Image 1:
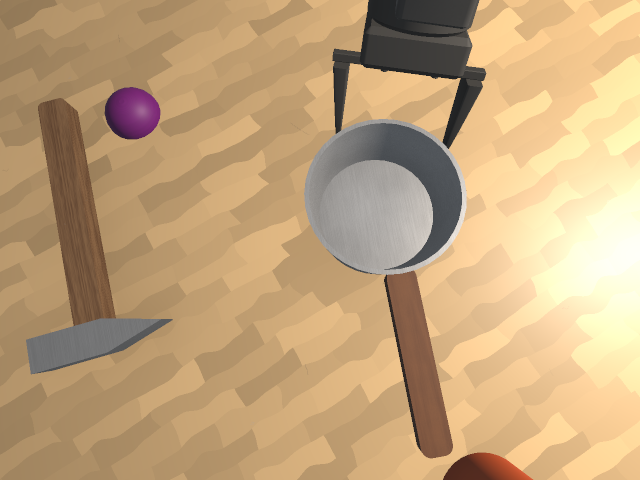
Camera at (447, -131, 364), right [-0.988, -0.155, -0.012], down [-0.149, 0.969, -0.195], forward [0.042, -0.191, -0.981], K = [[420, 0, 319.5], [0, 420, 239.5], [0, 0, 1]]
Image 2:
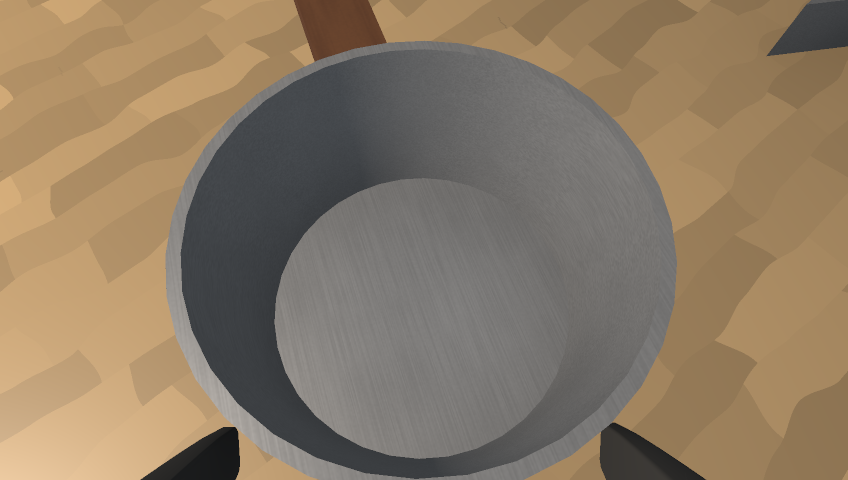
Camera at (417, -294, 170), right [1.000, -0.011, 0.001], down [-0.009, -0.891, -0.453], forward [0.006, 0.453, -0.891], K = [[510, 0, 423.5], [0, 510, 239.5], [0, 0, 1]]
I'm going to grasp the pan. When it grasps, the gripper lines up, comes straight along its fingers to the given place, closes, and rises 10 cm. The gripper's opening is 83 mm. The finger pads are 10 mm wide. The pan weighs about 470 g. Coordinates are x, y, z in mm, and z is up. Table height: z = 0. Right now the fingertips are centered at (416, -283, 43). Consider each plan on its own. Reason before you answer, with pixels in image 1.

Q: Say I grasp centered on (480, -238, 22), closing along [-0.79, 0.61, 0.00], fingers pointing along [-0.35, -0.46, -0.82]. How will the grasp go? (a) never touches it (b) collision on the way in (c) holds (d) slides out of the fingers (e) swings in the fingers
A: Open fingertips: (273, 157) and (340, 224)
Their height above the table: 22 mm
Way in: a finger hits the pan at (319, 239).
Answer: b

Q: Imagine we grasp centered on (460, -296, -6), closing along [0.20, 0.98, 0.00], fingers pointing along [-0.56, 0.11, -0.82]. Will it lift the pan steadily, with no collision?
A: Open fingertips: (322, 184) and (352, 106)
Their height above the table: -6 mm
Way in: a finger hits the table at (311, 182).
Answer: No.
